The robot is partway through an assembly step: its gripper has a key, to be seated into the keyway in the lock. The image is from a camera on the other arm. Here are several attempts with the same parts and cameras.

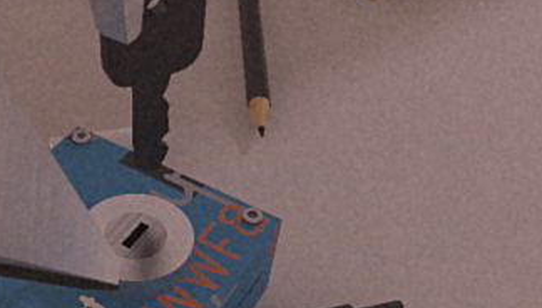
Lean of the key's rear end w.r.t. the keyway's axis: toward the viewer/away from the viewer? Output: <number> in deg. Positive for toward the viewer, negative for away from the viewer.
4
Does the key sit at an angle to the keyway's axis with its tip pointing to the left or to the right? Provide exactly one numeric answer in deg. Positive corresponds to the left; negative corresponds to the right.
-1
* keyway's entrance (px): (135,235)
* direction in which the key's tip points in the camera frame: [-0.01, 0.59, 0.81]

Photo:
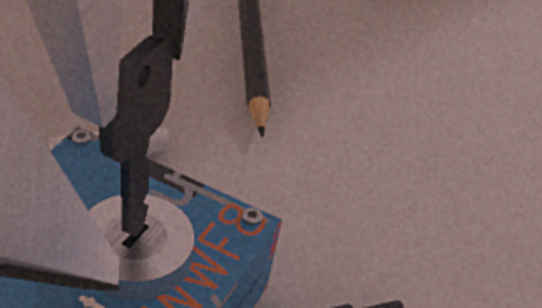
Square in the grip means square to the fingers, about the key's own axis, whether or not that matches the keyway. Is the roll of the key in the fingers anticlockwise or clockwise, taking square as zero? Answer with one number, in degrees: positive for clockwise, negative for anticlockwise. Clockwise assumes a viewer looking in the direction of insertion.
0
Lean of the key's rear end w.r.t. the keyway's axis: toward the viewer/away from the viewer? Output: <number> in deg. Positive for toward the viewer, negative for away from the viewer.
0
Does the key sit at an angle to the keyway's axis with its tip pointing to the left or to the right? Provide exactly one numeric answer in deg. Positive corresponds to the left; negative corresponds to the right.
0
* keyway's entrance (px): (135,235)
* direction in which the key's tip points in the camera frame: [-0.03, 0.65, 0.76]

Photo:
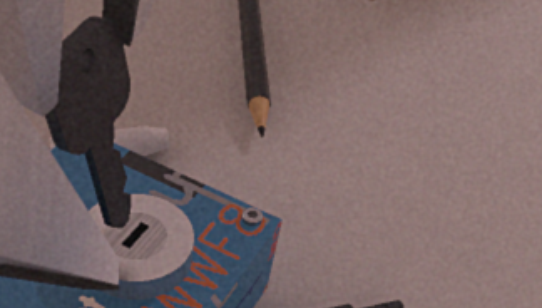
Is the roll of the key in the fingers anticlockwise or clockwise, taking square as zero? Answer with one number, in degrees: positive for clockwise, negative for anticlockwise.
0
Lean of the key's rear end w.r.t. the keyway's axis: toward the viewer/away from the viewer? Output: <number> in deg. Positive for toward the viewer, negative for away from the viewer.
1
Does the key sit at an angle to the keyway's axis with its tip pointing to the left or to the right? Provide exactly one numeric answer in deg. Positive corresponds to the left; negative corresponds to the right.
-9
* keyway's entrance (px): (135,235)
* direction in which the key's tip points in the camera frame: [0.14, 0.62, 0.77]

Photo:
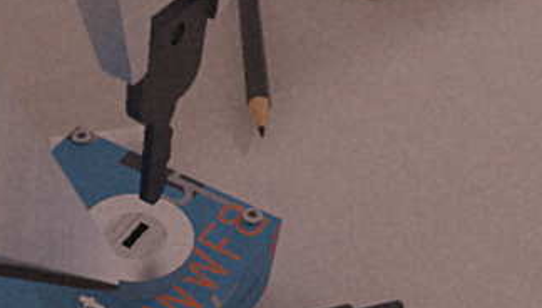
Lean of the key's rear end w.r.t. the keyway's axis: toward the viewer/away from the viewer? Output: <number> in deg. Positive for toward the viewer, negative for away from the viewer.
2
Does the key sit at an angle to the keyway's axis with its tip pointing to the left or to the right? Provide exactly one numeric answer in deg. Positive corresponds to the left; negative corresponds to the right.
3
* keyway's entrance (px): (135,235)
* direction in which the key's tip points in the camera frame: [-0.07, 0.62, 0.78]

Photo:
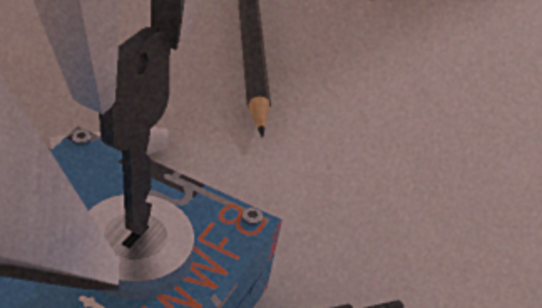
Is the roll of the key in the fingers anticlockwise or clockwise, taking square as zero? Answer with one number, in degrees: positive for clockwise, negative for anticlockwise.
0
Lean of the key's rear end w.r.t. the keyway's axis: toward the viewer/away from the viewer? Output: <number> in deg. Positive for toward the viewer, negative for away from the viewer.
-6
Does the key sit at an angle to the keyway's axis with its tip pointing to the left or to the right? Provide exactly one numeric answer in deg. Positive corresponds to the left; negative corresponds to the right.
-2
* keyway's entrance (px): (135,235)
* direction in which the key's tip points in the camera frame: [0.01, 0.72, 0.69]

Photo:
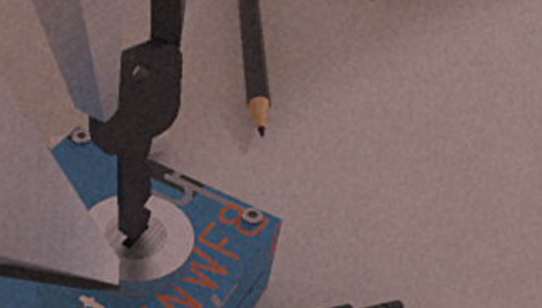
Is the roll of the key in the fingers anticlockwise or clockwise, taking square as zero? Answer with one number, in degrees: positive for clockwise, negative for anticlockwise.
19
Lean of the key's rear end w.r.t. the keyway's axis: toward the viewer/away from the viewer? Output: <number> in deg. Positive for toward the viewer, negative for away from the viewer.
-4
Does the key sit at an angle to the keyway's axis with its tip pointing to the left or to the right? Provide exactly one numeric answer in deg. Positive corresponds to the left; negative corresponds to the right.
0
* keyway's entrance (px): (135,235)
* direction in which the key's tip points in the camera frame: [-0.02, 0.69, 0.72]

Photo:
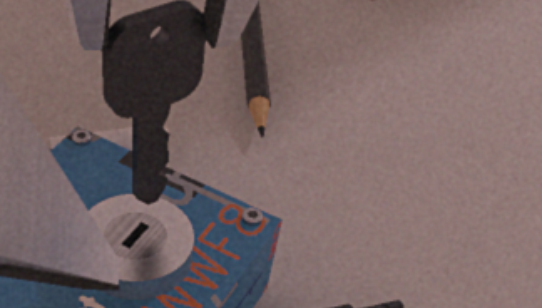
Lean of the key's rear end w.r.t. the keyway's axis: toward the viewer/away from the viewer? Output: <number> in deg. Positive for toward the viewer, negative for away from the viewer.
0
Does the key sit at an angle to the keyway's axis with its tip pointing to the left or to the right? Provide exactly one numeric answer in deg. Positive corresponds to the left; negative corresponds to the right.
0
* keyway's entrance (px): (135,235)
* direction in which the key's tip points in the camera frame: [-0.03, 0.65, 0.76]

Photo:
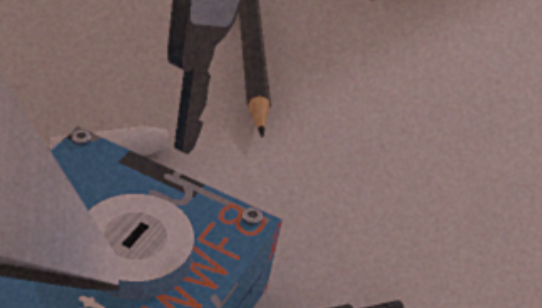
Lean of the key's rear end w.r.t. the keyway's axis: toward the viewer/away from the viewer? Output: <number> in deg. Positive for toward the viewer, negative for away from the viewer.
5
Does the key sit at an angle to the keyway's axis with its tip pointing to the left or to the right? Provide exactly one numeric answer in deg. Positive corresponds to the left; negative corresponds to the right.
3
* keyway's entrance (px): (135,235)
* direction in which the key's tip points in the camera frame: [-0.07, 0.57, 0.82]
